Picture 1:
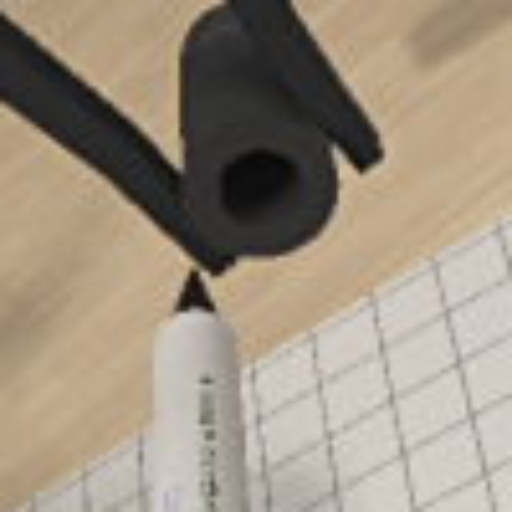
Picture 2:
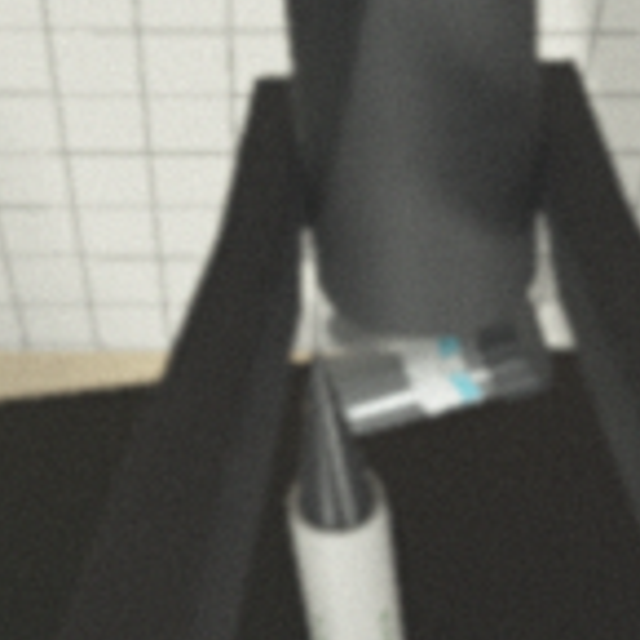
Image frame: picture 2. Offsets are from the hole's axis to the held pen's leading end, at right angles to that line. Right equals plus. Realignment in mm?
11.6 mm

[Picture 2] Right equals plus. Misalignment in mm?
-11.6 mm
